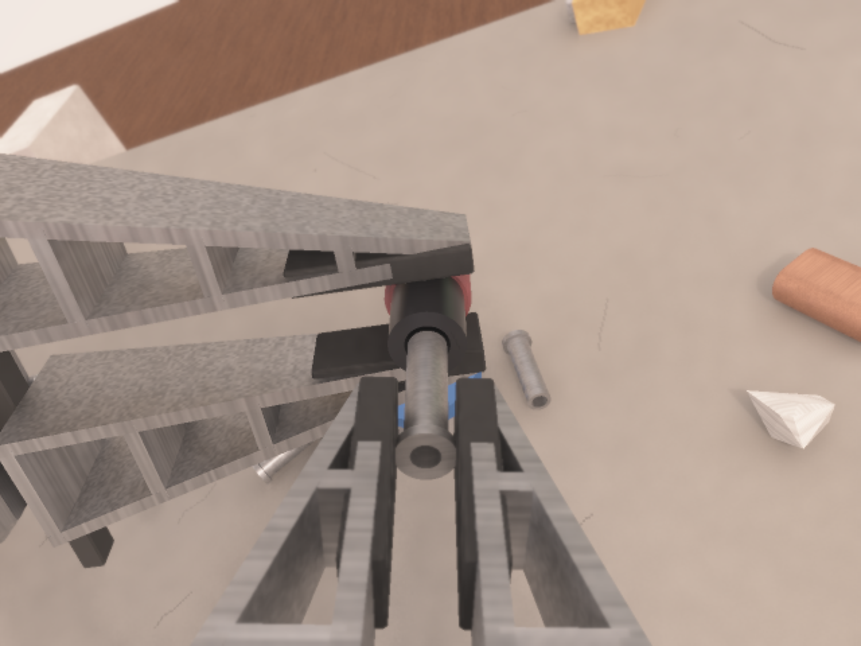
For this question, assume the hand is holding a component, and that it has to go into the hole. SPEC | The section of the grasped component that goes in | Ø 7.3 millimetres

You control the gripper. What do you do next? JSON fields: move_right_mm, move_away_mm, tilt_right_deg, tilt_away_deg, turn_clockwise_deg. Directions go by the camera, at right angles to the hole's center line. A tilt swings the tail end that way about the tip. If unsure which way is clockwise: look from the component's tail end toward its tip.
{"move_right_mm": 0.0, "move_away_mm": 0.0, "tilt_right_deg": 0, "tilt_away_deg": 0, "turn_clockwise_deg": 0}
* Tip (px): (427, 347)
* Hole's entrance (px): (427, 345)
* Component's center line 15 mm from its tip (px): (426, 398)
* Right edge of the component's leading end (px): (446, 347)
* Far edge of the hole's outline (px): (427, 363)
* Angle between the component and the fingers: 0 degrees
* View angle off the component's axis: 36 degrees

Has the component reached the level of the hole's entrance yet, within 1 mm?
Yes
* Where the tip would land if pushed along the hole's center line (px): (427, 345)
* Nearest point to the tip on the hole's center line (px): (427, 347)
